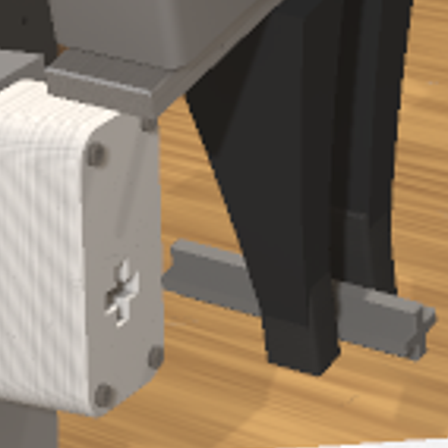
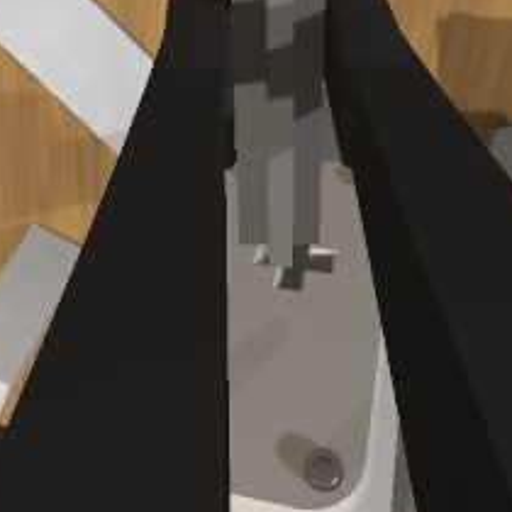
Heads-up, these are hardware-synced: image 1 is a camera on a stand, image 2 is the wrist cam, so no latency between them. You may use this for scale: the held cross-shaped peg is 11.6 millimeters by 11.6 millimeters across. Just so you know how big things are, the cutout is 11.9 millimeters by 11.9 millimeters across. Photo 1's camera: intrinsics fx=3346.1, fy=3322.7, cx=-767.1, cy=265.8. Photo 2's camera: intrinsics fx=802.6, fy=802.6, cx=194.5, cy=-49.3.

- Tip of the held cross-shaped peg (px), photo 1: [176, 266]
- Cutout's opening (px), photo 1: [122, 293]
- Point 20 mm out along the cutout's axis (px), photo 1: [216, 309]
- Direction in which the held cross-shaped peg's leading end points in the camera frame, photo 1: [-0.67, -0.24, 0.70]
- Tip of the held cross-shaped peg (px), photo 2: [278, 238]
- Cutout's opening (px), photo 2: [295, 257]
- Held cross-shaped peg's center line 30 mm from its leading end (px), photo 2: [277, 62]
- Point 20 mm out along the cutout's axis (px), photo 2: [281, 159]
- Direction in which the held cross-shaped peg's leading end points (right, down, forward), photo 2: [0.04, 0.91, 0.40]
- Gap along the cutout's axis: 12 mm
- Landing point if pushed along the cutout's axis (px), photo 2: [287, 297]
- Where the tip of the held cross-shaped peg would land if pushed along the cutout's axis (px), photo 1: [120, 256]
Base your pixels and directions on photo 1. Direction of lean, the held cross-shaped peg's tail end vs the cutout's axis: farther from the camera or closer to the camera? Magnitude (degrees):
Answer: Closer, 4°
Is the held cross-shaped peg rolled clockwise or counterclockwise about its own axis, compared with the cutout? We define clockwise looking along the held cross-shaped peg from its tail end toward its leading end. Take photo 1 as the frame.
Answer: Counterclockwise
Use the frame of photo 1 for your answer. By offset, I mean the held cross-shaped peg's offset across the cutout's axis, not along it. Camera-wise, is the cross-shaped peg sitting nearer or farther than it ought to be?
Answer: nearer
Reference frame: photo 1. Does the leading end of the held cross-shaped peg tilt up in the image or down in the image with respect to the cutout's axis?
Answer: Up
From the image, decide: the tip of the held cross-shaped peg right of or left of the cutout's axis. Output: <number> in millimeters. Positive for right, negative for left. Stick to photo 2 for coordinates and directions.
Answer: -2
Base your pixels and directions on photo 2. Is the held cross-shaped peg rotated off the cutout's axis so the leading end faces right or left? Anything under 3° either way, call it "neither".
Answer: Left
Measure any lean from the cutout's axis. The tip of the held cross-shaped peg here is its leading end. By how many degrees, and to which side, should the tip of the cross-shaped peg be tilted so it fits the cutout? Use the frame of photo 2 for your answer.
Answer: 6° to the right
